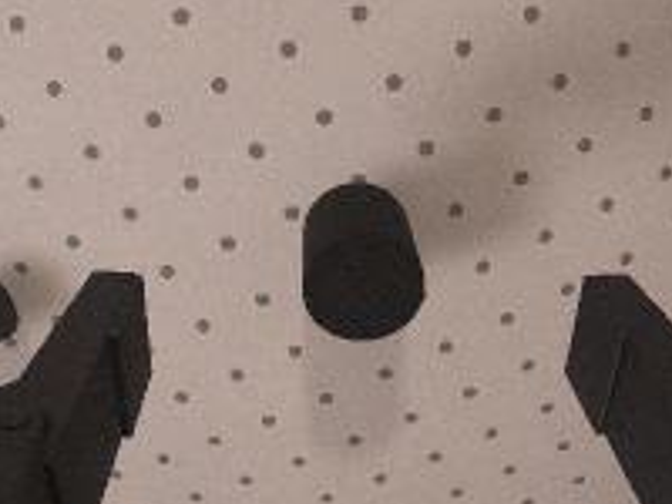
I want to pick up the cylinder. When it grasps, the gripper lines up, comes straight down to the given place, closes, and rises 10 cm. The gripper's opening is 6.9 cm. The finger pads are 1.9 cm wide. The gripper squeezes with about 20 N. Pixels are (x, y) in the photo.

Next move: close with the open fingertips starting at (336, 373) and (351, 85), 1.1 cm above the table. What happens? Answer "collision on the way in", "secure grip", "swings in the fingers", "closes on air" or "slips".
secure grip
